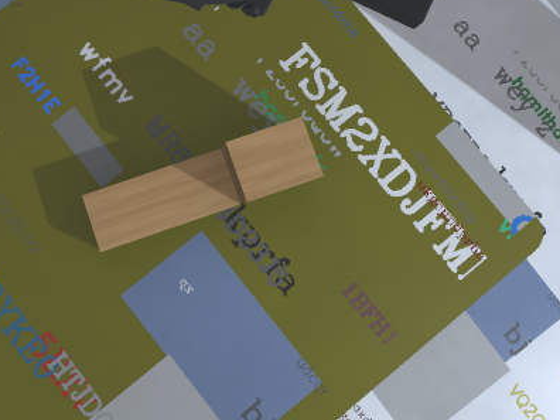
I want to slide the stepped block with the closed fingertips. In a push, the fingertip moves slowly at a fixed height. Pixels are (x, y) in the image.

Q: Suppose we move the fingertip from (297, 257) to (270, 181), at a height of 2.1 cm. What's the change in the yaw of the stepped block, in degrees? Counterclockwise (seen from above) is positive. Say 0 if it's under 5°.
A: 20
